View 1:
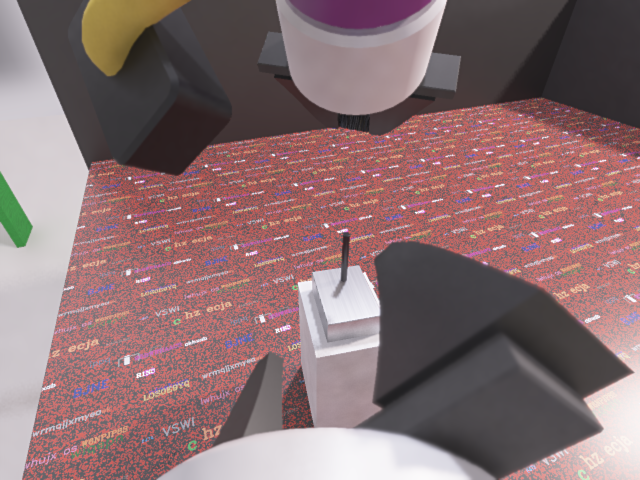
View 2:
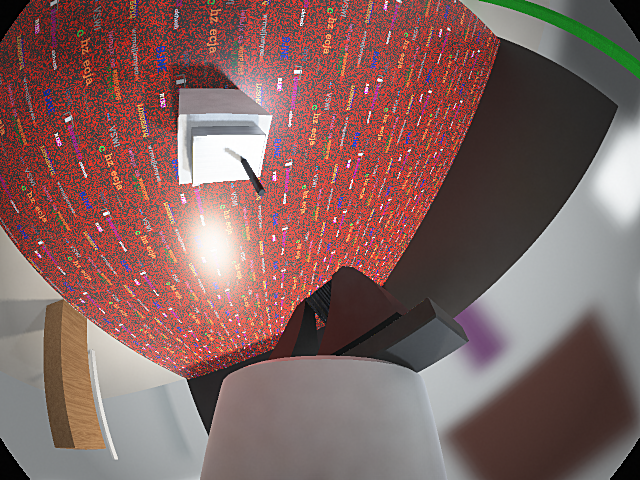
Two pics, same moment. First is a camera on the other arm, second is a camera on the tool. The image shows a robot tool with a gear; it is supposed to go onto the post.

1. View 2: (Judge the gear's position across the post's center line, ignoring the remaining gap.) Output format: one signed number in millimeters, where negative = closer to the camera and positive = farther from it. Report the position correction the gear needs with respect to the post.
-1.7
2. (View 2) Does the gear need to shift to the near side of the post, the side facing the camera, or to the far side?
near
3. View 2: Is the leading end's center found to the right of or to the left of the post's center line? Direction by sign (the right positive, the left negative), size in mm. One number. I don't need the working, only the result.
1.1
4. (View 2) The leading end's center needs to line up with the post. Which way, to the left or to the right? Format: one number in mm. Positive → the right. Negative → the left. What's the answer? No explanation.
-1.1
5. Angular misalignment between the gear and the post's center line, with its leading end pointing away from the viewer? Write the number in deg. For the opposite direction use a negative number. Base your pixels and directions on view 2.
-20
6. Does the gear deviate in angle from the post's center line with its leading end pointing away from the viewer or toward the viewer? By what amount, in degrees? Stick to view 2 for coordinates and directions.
toward, 20°
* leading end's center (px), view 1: (353, 129)
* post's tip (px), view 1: (346, 233)
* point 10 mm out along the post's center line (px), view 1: (347, 222)
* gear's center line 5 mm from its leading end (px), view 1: (355, 121)
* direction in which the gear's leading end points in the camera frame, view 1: [-0.17, 0.94, 0.30]
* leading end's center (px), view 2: (321, 287)
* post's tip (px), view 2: (261, 192)
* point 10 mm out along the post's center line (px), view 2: (266, 201)
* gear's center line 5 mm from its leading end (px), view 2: (327, 295)
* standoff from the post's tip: 78.4 mm
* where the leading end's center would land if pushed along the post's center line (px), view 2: (264, 193)
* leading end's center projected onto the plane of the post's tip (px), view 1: (346, 232)
